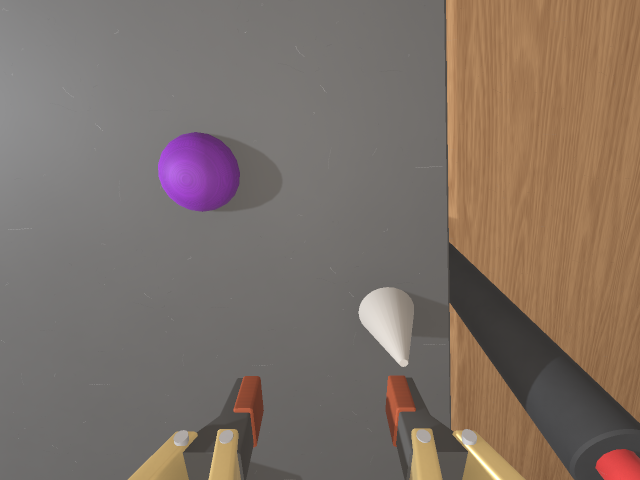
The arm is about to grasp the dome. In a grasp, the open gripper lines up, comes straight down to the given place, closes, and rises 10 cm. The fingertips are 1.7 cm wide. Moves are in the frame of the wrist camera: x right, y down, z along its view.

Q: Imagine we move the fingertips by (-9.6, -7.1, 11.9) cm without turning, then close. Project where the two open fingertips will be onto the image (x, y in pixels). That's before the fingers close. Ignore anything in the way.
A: (169, 234) and (235, 233)

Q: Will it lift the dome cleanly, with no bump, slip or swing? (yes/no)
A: no
